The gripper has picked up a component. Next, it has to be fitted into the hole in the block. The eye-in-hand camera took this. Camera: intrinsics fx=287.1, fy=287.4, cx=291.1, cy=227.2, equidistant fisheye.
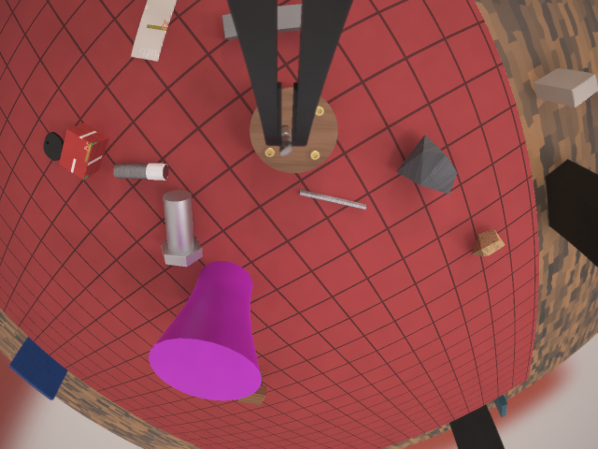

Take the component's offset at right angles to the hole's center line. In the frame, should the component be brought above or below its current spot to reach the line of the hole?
Below

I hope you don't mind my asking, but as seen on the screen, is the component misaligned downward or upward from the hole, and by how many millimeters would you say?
Upward, 2 mm

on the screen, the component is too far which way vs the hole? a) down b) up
b
